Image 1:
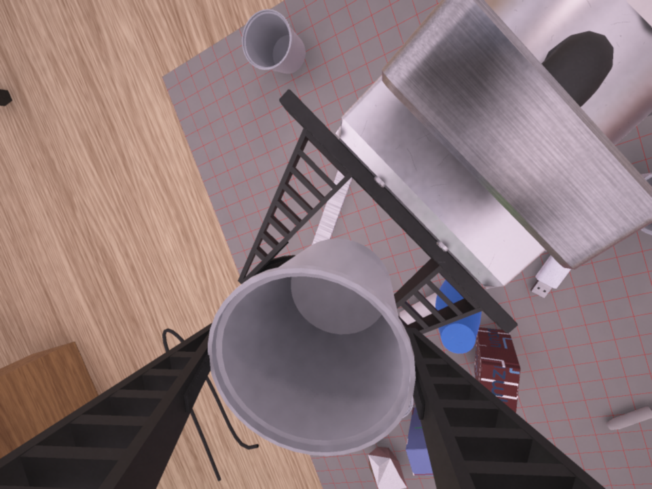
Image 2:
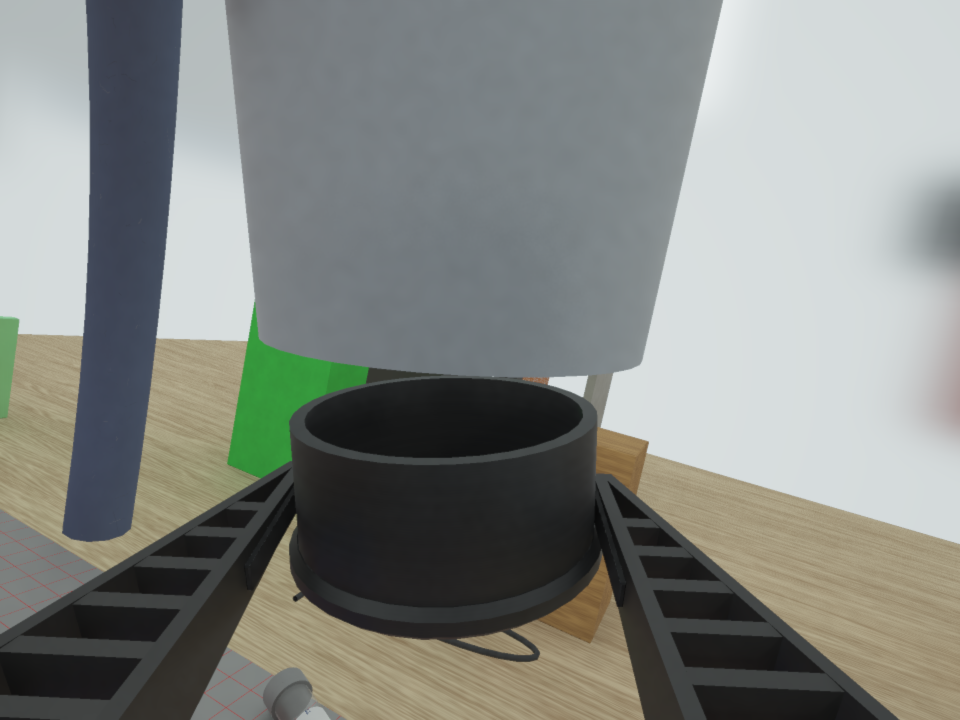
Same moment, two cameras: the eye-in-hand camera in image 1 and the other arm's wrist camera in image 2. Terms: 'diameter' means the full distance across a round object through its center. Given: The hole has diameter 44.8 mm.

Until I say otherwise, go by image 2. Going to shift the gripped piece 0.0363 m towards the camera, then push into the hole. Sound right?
Not yet. That move goes the wrong way. Swing the gripped piece's tail end 4.6 degrees left, pivoting on its leading end. Shift the gripped piece 0.0363 m away from the camera. Then push it straight in.
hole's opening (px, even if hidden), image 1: [286, 334]
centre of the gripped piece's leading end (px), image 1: [339, 288]
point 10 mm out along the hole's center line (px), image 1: [281, 348]
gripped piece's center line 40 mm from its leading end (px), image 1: [312, 354]
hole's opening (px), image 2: [445, 408]
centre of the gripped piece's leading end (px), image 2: [454, 340]
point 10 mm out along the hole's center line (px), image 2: [444, 348]
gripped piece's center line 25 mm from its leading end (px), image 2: [471, 60]
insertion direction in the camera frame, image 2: [0.01, 0.98, 0.19]
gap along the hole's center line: 0.0171 m
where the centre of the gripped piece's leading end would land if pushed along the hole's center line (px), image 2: [457, 507]
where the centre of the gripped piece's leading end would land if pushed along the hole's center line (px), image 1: [342, 270]
